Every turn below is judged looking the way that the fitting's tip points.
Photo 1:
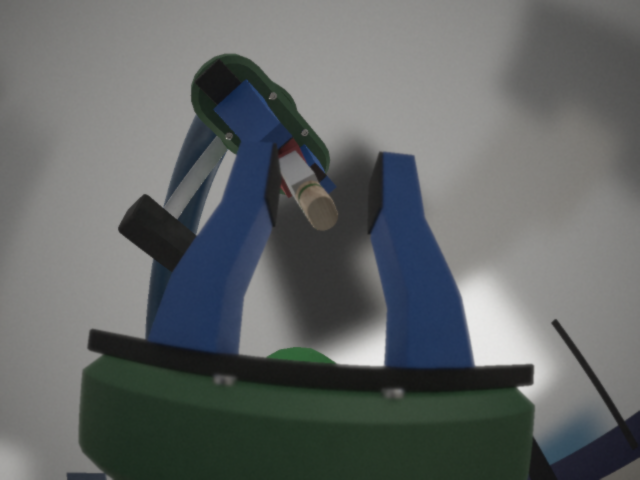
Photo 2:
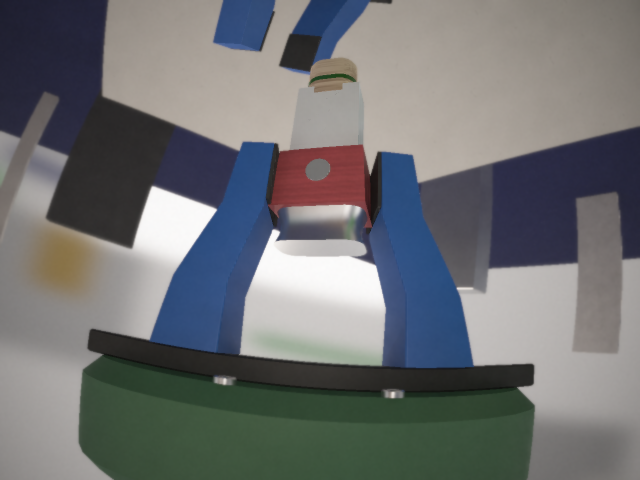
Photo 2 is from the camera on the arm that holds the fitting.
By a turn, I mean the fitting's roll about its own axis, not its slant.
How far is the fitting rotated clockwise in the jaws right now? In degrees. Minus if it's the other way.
-15
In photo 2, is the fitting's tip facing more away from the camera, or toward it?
away
